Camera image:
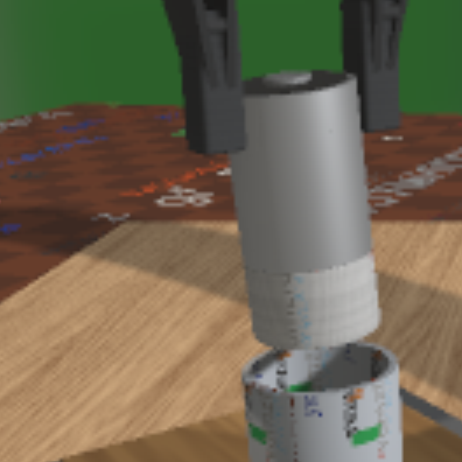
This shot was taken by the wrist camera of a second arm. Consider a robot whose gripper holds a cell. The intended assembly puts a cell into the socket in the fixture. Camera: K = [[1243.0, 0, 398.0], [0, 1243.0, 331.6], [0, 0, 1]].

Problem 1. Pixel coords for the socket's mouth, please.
(319, 365)
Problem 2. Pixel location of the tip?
(316, 327)
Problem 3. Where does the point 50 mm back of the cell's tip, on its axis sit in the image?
(287, 82)
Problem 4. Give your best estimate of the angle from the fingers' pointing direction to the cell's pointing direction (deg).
5°
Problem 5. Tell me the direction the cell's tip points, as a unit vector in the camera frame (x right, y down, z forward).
[0.09, 0.93, 0.36]
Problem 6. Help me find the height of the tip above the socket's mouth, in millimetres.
7 mm
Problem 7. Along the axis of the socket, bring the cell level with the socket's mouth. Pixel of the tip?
(319, 361)
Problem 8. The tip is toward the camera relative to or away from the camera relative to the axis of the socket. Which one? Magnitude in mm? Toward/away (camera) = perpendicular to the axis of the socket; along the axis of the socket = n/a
Away, 2 mm
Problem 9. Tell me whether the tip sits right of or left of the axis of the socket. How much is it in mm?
0 mm
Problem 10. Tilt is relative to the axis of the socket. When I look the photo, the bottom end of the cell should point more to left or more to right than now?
left
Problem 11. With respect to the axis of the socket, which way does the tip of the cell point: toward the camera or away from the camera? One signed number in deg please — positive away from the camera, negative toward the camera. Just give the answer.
2
